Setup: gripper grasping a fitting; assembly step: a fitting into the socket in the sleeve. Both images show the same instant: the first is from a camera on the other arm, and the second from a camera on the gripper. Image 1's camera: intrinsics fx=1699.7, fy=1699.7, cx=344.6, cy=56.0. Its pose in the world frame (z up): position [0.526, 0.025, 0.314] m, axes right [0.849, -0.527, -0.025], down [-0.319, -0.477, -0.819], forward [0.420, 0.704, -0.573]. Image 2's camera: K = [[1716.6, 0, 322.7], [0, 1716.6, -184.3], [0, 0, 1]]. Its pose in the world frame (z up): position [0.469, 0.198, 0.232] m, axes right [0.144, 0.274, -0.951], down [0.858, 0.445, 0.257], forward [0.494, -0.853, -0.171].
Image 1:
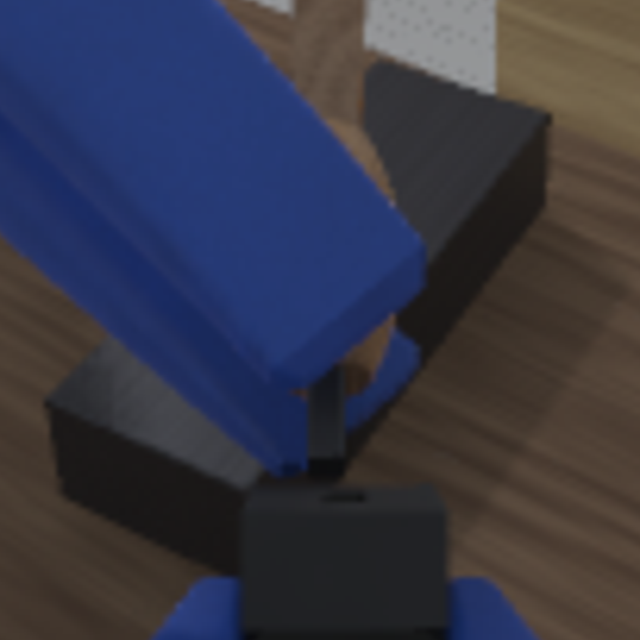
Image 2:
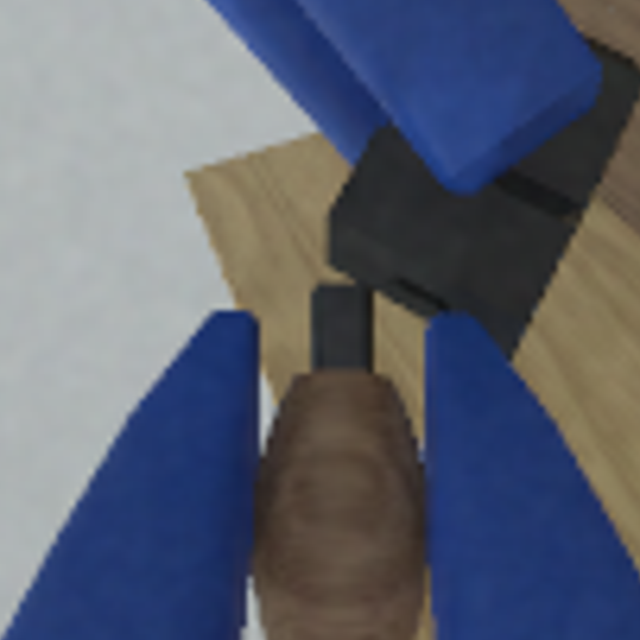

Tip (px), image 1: (325, 468)
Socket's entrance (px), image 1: (344, 497)
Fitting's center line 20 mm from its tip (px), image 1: (327, 235)
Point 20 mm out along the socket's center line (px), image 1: (343, 238)
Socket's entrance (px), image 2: (421, 293)
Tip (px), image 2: (343, 285)
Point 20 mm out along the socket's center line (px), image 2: (296, 529)
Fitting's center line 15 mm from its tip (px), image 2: (340, 487)
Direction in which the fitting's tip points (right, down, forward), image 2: [0.02, -0.87, 0.49]
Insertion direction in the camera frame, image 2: [0.49, -0.76, 0.43]
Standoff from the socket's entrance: 2.8 mm
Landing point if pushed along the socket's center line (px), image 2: (360, 254)
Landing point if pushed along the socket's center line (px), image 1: (325, 506)
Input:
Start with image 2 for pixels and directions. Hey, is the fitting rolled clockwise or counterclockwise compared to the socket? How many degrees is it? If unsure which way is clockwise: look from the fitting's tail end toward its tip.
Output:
0°
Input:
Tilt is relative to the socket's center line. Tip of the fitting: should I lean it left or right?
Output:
Right.
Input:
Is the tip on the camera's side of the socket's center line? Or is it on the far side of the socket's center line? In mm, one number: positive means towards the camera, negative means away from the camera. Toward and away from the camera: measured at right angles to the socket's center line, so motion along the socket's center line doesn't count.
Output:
0.9
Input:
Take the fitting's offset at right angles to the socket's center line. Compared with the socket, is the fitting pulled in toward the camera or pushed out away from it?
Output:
Pulled in
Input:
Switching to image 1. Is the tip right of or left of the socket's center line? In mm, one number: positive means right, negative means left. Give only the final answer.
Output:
-1.4
